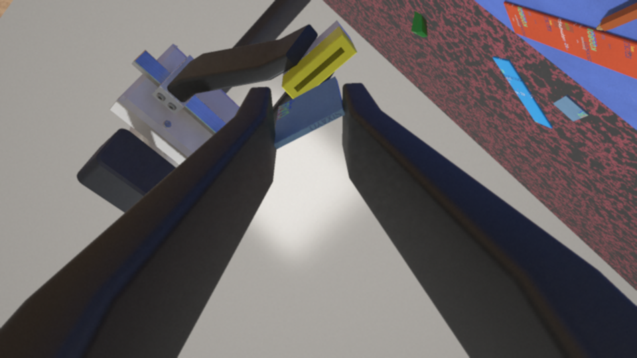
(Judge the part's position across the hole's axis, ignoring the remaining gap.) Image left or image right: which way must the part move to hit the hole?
Image right
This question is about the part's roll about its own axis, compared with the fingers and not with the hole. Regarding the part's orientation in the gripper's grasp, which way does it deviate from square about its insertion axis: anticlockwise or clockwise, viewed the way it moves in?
Anticlockwise
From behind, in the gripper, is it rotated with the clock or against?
against
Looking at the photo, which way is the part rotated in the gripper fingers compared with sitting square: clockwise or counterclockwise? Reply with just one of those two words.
counterclockwise
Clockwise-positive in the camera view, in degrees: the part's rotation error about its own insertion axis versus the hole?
12.1°
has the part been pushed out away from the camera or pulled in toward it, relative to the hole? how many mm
pushed out away from the camera, 5.0 mm
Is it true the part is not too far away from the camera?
No
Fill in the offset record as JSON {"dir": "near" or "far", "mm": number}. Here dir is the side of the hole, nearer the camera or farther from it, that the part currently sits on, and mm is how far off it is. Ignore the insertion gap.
{"dir": "far", "mm": 5.0}
